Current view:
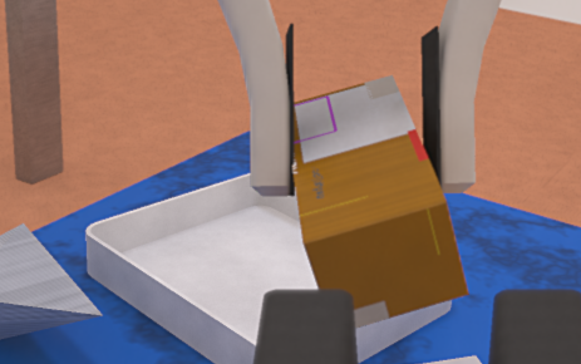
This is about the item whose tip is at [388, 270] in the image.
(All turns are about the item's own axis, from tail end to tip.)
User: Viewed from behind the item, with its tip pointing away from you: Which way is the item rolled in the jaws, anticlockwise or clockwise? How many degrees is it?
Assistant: 17° clockwise
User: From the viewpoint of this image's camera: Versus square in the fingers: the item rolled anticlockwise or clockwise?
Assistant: Anticlockwise
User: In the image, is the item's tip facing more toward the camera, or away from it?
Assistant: Toward
